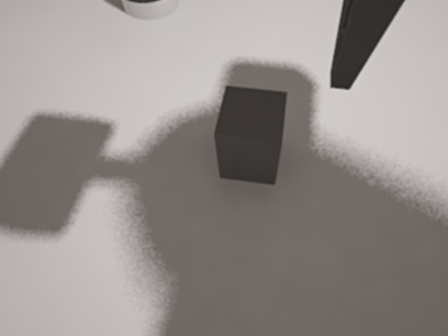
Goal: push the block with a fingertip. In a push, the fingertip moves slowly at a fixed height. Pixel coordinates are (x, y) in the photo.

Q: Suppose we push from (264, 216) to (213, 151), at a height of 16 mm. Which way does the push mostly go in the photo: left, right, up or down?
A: up

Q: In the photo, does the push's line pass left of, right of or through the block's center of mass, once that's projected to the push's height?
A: Left of it

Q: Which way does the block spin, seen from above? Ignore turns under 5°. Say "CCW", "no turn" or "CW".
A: CW
